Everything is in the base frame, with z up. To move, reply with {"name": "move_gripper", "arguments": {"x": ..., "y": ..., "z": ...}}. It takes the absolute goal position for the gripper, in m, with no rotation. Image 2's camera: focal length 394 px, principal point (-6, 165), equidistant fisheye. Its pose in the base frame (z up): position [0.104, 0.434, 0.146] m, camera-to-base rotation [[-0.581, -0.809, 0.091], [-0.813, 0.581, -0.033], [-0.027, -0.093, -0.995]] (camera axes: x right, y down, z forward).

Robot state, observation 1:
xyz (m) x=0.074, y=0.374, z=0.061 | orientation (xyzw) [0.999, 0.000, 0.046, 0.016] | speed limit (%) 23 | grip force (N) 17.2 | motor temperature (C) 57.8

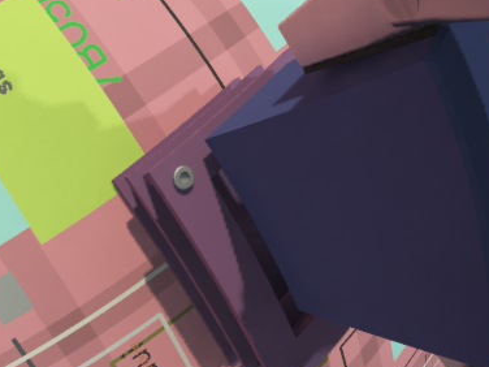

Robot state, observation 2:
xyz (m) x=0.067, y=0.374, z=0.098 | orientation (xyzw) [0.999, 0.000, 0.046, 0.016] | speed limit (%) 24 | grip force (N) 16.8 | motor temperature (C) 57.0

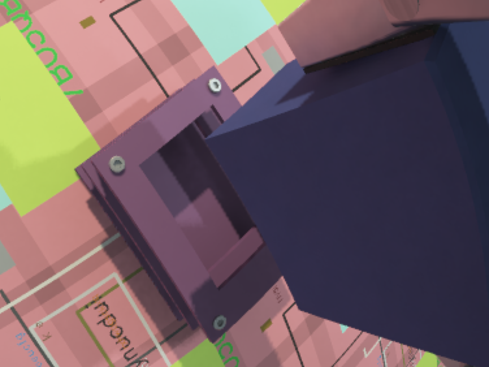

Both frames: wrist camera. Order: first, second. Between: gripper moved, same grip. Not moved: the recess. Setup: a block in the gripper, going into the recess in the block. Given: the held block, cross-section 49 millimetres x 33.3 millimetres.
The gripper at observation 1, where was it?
x=0.074, y=0.374, z=0.061
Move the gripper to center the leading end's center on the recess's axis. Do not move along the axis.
{"name": "move_gripper", "arguments": {"x": 0.066, "y": 0.375, "z": 0.098}}
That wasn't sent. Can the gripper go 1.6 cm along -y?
{"name": "move_gripper", "arguments": {"x": 0.067, "y": 0.358, "z": 0.098}}
